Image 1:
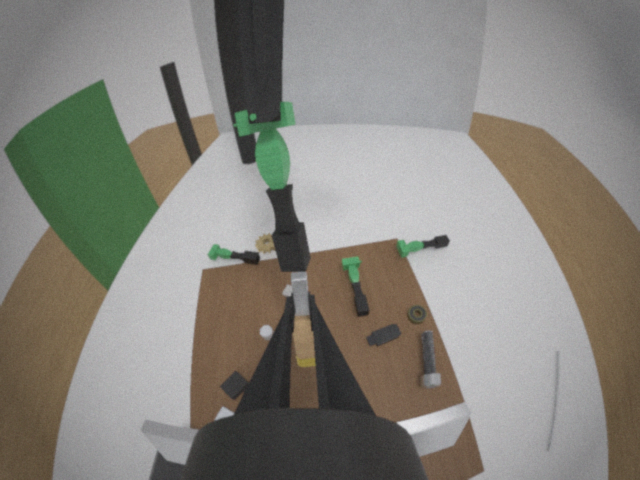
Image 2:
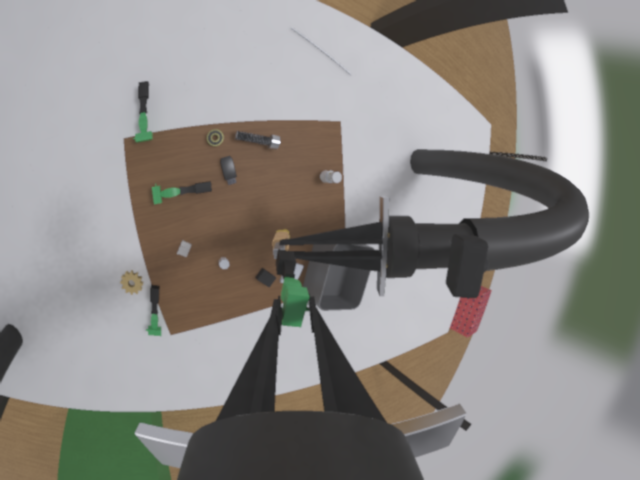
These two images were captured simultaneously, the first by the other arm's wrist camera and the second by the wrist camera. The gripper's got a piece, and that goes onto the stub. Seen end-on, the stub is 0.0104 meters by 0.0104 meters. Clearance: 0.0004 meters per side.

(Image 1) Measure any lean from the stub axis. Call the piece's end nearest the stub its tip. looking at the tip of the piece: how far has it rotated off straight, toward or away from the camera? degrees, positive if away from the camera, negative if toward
+6.0°
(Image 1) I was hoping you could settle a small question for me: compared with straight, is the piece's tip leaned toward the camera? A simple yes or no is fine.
No
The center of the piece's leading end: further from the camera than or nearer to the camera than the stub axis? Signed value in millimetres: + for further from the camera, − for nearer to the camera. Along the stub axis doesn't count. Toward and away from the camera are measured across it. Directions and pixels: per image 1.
-7
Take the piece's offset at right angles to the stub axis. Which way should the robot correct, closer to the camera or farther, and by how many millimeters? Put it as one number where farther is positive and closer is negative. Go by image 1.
+7 mm
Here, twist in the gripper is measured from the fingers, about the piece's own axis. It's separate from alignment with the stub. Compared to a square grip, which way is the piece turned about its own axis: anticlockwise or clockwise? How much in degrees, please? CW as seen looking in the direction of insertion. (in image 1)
Clockwise, 17.0°
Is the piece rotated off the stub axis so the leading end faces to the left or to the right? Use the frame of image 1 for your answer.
Right
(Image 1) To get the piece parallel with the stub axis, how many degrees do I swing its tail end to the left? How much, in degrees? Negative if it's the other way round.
-6.1
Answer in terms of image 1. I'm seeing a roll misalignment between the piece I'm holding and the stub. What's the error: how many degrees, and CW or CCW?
16.7° CW
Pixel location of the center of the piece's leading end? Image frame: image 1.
x=296, y=264
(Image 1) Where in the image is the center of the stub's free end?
x=298, y=275
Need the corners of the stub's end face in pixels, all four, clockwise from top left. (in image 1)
x=291, y=272, x=305, y=271, x=305, y=278, x=292, y=279
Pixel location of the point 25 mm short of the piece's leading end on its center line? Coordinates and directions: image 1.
x=288, y=228
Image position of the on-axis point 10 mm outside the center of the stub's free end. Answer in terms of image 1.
x=297, y=261
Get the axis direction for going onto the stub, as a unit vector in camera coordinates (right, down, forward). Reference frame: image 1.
[0.05, 0.93, 0.37]
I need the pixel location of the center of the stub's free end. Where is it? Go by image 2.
x=278, y=253
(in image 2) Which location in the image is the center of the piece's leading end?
x=284, y=257
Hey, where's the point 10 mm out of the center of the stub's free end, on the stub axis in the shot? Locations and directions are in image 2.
x=277, y=256
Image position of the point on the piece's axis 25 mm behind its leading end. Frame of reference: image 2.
x=286, y=268
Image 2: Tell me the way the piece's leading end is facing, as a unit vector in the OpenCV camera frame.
[-0.20, -0.33, 0.92]
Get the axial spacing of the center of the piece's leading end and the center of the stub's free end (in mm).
11 mm
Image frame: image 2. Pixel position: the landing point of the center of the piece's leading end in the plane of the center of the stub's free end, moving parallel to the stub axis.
x=285, y=254
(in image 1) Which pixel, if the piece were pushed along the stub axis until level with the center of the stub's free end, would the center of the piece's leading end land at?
x=297, y=280
